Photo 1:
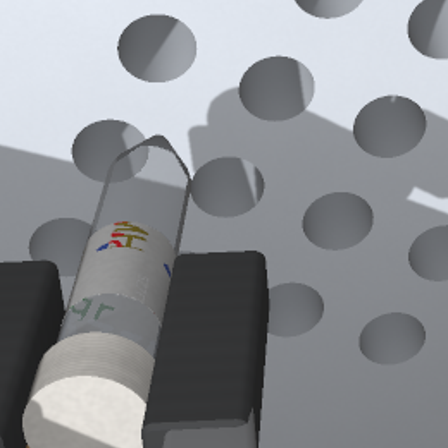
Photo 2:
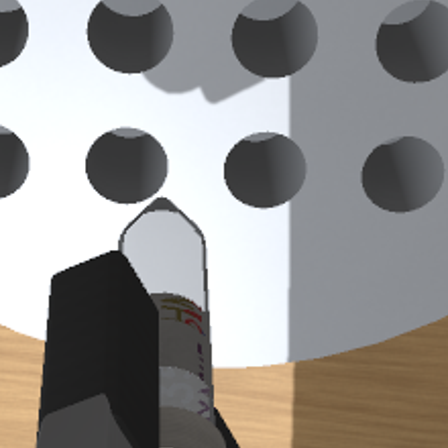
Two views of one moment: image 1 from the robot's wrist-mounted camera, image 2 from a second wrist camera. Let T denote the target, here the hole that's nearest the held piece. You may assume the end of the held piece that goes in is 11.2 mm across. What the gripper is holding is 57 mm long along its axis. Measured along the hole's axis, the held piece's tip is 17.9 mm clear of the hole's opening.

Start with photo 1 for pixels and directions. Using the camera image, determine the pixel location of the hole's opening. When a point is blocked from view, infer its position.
(157, 49)
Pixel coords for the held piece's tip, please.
(158, 143)
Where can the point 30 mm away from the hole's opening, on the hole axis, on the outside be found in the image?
(156, 159)
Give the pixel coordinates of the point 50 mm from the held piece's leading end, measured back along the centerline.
(100, 382)
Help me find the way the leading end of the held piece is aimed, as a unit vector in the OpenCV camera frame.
[-0.02, -0.41, 0.91]
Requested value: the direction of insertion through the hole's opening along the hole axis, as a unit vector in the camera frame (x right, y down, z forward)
[-0.14, -0.45, 0.88]
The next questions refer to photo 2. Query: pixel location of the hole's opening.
(126, 166)
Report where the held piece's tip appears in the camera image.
(161, 206)
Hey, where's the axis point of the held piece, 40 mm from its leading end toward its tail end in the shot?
(163, 395)
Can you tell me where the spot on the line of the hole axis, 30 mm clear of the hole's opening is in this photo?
(122, 261)
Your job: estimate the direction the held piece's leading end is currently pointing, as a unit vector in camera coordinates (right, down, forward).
[0.00, -0.61, 0.79]
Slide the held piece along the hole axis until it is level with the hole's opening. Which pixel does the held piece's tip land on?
(161, 153)
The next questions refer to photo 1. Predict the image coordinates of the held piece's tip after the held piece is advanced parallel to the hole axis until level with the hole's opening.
(159, 79)
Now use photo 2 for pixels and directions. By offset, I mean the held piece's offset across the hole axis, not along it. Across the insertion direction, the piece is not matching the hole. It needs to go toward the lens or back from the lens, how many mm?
Back from the lens, 2.1 mm.
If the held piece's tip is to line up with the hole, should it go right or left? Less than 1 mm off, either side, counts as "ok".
left
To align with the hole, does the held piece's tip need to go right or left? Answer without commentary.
left
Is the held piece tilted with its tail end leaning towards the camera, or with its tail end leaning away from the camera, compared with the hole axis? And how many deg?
away, 7°
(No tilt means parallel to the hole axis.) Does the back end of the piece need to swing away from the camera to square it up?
No
